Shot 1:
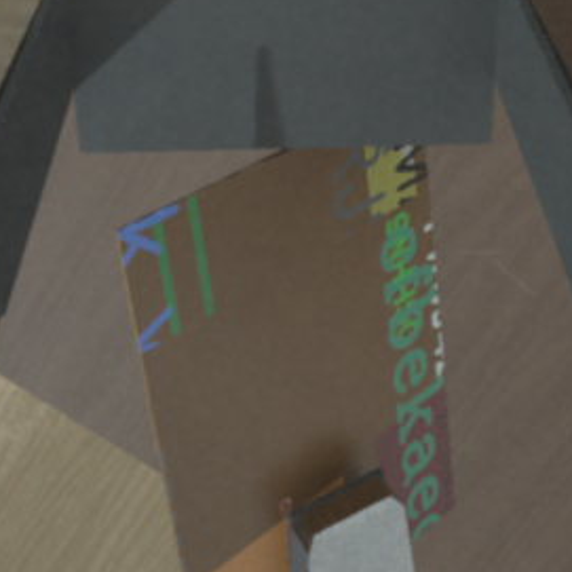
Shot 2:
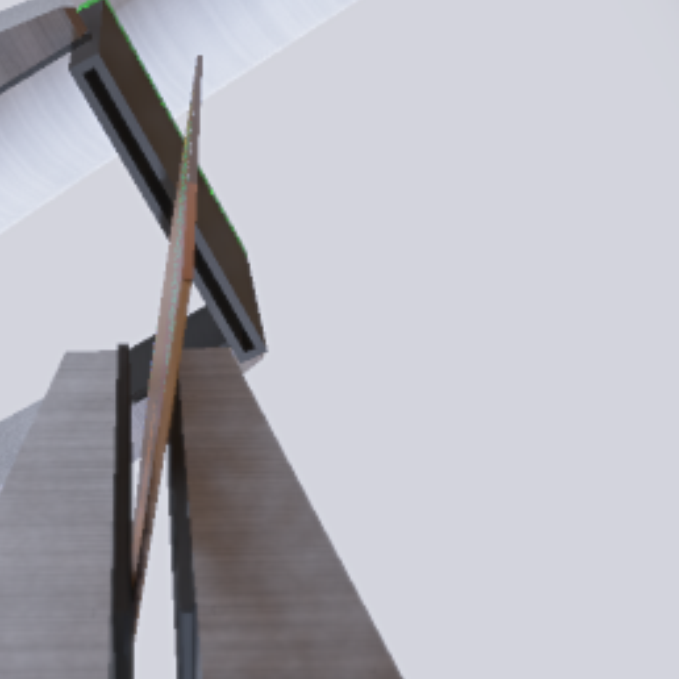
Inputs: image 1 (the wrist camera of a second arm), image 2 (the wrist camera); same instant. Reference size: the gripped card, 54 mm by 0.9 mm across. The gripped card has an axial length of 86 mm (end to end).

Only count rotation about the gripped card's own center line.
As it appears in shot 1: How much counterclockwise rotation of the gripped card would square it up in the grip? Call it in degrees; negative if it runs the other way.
-9
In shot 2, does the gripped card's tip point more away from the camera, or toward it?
away
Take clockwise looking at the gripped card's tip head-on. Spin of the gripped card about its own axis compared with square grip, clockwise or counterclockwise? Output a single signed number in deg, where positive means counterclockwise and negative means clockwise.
+9
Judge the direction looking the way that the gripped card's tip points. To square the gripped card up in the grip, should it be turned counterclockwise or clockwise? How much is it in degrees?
counterclockwise, 9°
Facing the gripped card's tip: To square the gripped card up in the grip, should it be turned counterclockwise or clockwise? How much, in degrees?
clockwise, 9°
